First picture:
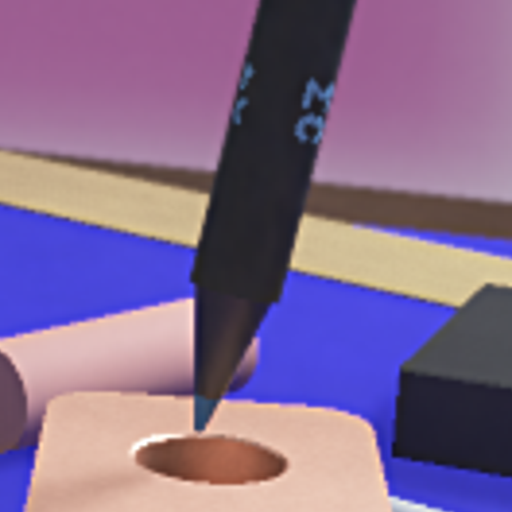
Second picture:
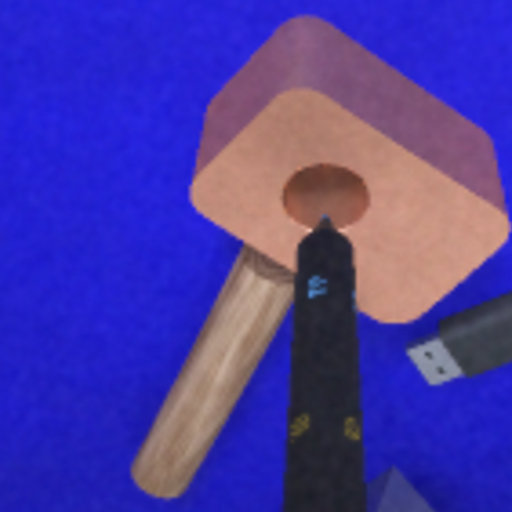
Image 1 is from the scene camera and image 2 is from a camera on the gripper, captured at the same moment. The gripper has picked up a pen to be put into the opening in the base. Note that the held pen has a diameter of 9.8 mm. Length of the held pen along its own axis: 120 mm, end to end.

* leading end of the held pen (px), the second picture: [325, 217]
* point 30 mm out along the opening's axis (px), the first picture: [229, 177]
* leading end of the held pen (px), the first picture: [198, 431]
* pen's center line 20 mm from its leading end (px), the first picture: [245, 245]

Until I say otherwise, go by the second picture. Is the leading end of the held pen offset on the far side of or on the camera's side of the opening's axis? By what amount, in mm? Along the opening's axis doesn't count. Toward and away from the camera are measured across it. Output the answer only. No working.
1.7 mm to the far side
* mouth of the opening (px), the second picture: [325, 199]
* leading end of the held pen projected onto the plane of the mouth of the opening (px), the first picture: [196, 460]
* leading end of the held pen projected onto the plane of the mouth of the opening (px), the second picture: [325, 206]
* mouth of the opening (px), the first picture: [209, 458]

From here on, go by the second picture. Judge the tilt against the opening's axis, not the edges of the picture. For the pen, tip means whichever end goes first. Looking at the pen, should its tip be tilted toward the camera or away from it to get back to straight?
toward

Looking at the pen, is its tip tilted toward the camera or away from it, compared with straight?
away
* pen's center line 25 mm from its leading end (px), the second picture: [325, 281]
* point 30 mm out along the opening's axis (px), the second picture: [322, 307]

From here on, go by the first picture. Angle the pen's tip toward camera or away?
away

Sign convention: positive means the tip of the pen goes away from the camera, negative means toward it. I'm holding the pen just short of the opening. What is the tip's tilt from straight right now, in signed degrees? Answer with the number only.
-8
